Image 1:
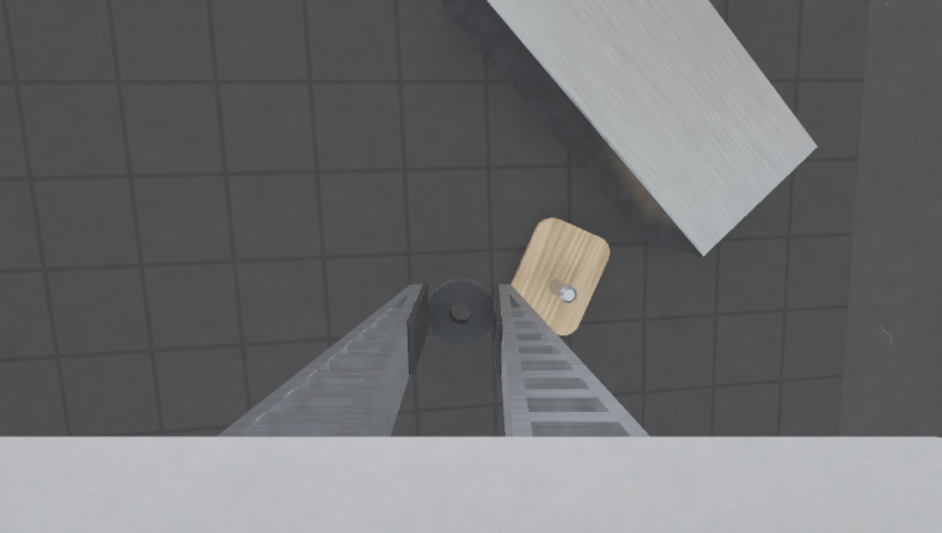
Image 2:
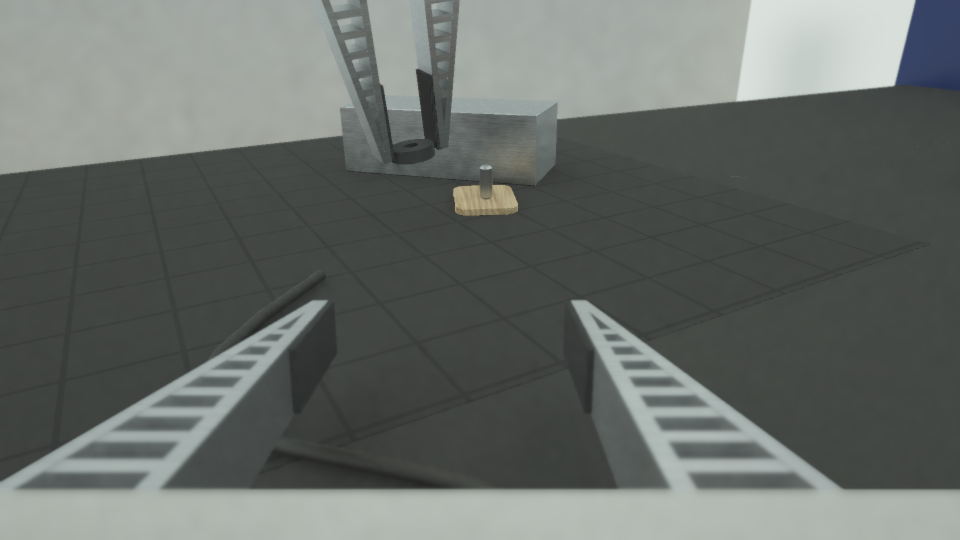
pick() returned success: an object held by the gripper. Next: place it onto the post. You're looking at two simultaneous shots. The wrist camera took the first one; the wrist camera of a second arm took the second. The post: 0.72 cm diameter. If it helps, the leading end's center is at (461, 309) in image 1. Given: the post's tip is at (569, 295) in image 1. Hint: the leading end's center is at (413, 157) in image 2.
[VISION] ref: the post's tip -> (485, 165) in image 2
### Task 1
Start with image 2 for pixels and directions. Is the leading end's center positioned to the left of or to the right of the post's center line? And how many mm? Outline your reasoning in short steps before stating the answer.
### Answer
Leading end at (413, 157), post at (485, 165)
Gap along the axis ≈ 10.3 mm
Pushed straight on, it lands at (414, 176)
Its miss has a component of 71.8 px to the left
Scale that way ≈ 1.85 px/mm
Offset = 71.8 / 1.85 = 38.8 mm
Answer: 38.8 mm left
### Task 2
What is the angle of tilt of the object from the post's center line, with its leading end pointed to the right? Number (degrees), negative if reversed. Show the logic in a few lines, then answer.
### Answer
Leading end at (413, 157)
10 mm back along its center line: (409, 138)
If it were straight, that would be at (412, 138)
The difference has a component of 2.3 px to the left
At about 1.96 px/mm, that's 2.3 / 1.96 = 1.2 mm
Its back end leans asin(1.2 / 10) = 7° that way, so its leading end points to the right
Answer: 7
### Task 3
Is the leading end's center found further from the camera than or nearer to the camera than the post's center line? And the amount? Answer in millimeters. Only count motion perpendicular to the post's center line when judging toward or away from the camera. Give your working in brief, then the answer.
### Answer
Image 2: leading end at (413, 157), post at (485, 165)
Image 1: leading end at (461, 309), post at (569, 295)
Let g be the gap along the axis, d the offset away from image 2's camera, and s the offset to the right in image 2
s ≈ -38.9 mm
In image 2 it looks 4.6 mm out along the axis: 0.97 g + 0.24 d + 0.01 s = 4.6
In image 1 it looks 26.6 mm across the axis (down is positive): -0.98 d - 0.17 s = 26.6
Solving: g = 10.2 mm, d = -20.4 mm
Answer: 20.4 mm nearer
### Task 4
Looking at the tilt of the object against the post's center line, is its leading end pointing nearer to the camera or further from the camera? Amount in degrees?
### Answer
3° further
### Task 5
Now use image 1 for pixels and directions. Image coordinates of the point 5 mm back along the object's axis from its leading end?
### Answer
(460, 312)
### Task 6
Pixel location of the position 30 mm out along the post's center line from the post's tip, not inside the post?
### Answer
(595, 312)
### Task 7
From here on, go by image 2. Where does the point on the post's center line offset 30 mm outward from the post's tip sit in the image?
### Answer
(485, 110)
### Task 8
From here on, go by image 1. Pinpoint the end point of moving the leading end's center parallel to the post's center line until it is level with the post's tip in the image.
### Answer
(459, 303)
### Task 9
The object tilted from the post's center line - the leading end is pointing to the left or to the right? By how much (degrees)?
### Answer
7° right
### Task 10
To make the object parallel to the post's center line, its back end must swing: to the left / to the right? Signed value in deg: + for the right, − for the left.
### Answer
7
